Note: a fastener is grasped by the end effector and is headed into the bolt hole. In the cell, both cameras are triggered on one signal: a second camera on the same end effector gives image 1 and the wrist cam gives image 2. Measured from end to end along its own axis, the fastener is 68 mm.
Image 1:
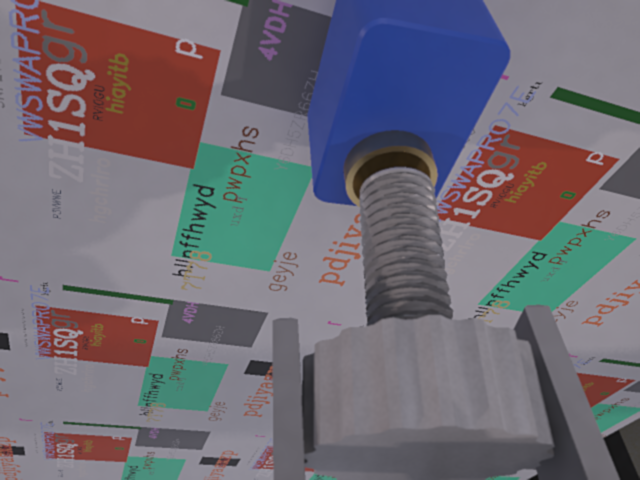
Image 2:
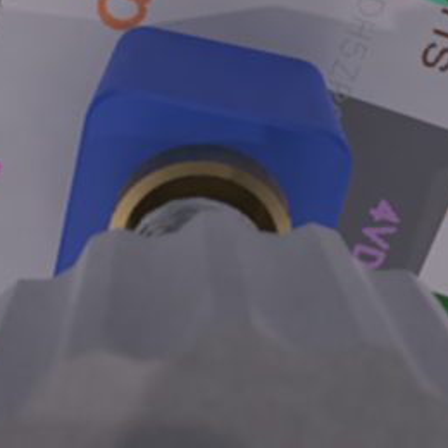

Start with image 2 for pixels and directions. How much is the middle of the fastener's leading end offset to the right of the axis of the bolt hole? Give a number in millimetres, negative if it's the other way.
-0.5
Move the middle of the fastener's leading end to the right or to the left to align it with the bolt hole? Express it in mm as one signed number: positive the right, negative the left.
0.5
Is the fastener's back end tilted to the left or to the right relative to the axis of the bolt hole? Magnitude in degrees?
3° right
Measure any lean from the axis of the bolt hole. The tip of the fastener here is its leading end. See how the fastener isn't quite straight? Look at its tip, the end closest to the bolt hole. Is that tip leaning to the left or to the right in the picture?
Left
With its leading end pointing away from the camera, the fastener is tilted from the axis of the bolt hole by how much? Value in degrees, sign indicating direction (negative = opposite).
7
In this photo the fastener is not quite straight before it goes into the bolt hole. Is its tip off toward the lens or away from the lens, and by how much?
Away from the lens, 7°
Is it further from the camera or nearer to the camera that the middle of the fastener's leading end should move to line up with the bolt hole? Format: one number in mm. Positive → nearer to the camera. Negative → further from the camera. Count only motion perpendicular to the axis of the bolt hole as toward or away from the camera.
0.8
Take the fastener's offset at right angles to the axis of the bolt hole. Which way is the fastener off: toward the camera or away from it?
Away from the camera, 0.8 mm.
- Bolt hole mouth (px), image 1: [391, 181]
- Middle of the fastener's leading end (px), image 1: [396, 190]
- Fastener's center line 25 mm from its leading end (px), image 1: [404, 271]
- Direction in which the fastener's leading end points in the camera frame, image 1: [0.00, -0.82, 0.57]
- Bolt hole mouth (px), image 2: [200, 248]
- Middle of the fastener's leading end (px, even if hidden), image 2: [195, 269]
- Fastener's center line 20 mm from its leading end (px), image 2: [201, 340]
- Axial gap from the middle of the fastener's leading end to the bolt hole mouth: 4.2 mm
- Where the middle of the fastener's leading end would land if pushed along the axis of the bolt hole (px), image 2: [196, 253]
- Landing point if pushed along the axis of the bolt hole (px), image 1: [393, 179]
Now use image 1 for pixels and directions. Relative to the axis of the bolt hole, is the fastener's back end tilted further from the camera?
Yes
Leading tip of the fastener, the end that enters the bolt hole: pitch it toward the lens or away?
Away
